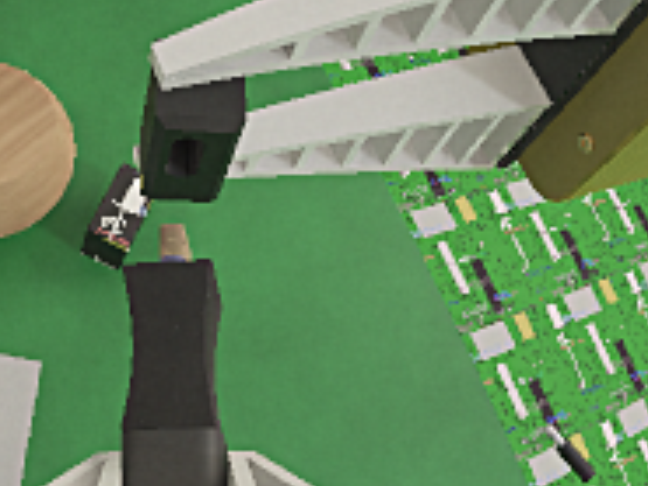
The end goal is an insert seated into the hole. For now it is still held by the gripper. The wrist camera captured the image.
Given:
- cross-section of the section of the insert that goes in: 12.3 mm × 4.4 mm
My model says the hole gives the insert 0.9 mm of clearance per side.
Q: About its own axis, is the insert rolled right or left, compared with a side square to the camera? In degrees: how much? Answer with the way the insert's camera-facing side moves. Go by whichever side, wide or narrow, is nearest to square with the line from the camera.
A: left, 7.0 deg
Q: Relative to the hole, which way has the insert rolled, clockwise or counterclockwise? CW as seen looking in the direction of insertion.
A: counterclockwise
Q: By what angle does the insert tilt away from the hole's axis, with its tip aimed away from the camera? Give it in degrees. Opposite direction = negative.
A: 0.0
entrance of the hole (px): [185, 158]
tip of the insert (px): [174, 237]
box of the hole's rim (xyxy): [166, 138, 205, 176]
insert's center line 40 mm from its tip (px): [176, 460]
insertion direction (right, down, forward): [-0.01, -0.96, 0.29]
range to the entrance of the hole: 16.3 cm
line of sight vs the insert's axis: 64.9 deg
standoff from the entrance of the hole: 16.5 mm
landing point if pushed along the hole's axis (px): [174, 157]
